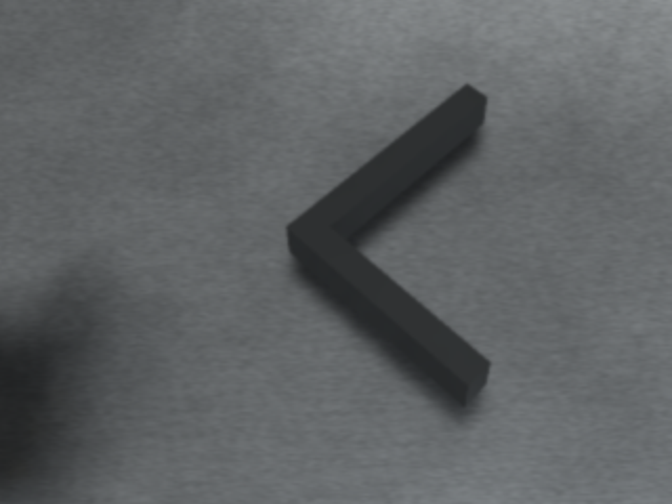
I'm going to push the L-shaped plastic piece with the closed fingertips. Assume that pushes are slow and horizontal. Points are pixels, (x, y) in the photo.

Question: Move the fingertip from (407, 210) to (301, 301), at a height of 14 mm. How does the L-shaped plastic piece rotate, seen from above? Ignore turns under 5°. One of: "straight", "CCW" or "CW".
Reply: straight
